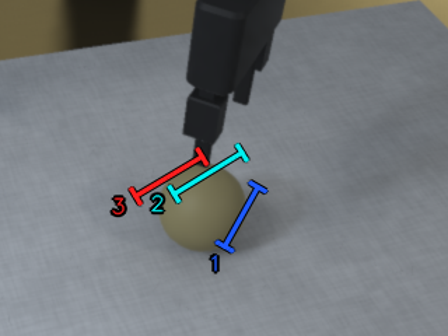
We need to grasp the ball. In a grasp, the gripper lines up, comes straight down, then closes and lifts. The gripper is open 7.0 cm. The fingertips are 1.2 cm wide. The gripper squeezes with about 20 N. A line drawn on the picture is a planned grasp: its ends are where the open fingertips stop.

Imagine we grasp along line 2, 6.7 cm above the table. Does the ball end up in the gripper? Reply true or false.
false
